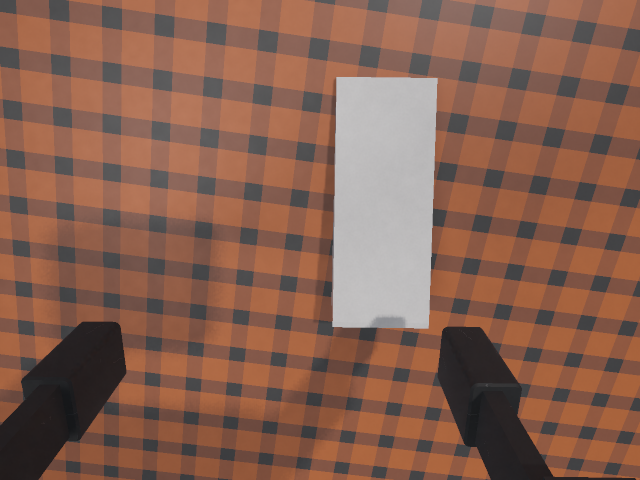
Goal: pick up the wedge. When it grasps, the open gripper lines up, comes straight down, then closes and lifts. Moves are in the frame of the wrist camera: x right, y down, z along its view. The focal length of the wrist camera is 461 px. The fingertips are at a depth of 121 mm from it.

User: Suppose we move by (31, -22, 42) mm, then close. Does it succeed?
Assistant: Yes.
